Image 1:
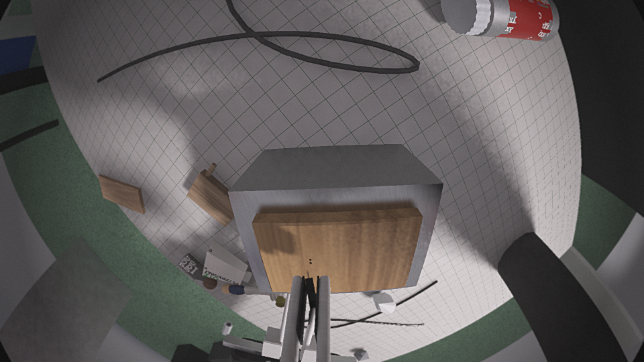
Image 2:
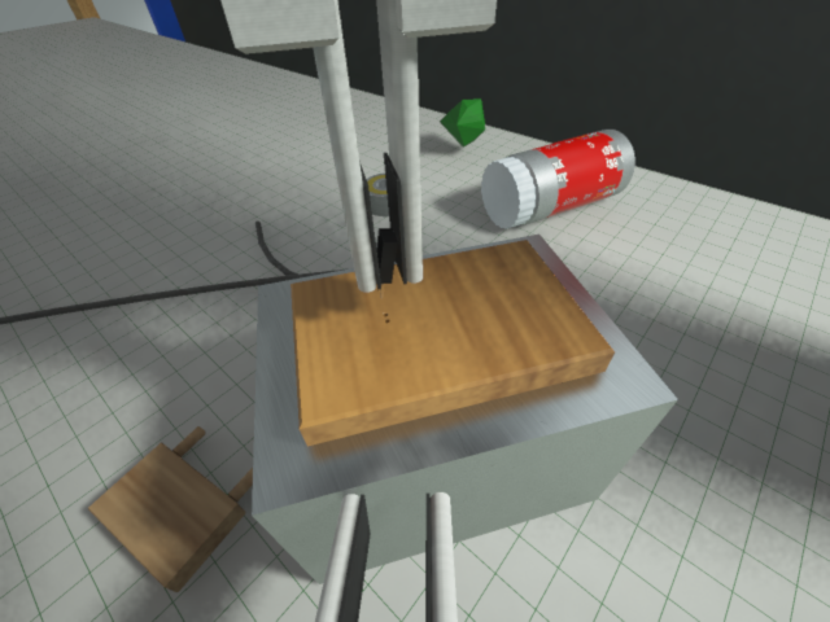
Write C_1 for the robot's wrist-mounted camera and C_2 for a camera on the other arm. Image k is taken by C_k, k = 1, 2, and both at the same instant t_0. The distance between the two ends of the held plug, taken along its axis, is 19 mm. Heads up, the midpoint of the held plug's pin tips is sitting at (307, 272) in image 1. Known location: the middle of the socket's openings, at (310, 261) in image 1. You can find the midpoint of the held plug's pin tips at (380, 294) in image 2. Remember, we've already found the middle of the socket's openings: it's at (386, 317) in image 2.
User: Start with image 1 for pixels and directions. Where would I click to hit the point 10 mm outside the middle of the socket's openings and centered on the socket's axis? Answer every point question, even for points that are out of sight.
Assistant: (308, 275)
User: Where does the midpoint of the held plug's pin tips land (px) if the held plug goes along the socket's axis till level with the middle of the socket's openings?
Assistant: (308, 260)
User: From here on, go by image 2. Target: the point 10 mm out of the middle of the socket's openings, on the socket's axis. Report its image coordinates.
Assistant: (383, 292)
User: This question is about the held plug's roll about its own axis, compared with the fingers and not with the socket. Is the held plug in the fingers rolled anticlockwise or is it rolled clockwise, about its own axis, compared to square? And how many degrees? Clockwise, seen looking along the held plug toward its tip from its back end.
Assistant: Can't tell exactly from this view: probably between 26° clockwise and 9° anticlockwise. A closer look or another angle would help.
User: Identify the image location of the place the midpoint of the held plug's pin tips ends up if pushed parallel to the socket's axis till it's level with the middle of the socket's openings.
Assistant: (383, 316)
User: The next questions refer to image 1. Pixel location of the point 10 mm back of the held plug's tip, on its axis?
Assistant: (310, 288)
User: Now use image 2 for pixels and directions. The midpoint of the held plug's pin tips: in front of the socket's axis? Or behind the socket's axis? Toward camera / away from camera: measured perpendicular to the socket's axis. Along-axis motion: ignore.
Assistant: Behind
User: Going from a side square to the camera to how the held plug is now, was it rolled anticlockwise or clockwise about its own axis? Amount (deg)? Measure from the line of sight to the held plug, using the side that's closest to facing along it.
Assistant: Can't tell exactly from this view: probably between 6° anticlockwise and 40° anticlockwise. I'd look again from closer, or from another side.
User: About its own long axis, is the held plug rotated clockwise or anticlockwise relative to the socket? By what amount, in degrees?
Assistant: Hard to tell from this view: probably between 26° clockwise and 9° anticlockwise. I'd look again from closer, or from another side.
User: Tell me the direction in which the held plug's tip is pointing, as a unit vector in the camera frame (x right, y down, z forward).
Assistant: [-0.16, 0.72, 0.68]
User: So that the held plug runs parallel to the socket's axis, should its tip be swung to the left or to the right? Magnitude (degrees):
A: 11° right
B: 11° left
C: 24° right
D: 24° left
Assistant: A
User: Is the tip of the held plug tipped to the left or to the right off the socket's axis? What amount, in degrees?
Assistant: Left, 11°
